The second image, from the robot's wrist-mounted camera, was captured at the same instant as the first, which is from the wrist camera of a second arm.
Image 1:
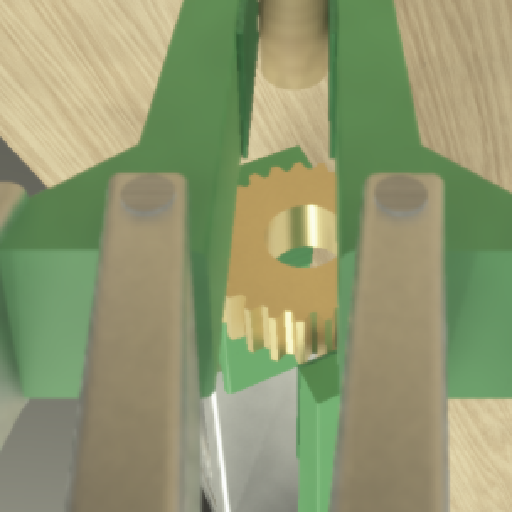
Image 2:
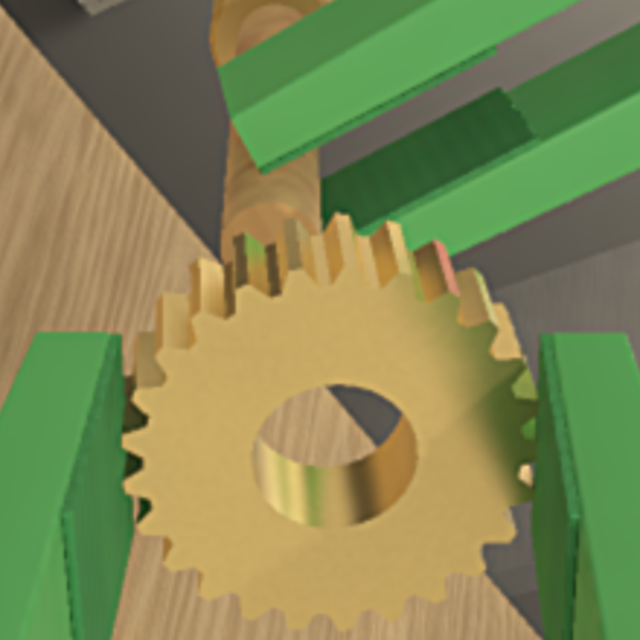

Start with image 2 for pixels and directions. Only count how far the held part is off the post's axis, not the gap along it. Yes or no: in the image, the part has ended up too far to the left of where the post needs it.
No
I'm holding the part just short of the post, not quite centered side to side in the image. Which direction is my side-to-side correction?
Leftward.
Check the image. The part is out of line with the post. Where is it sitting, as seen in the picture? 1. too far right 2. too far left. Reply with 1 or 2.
1
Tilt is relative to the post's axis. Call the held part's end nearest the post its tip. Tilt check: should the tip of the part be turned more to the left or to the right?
right
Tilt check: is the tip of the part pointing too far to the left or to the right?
left
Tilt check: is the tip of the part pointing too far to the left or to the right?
left
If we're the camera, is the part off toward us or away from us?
toward us
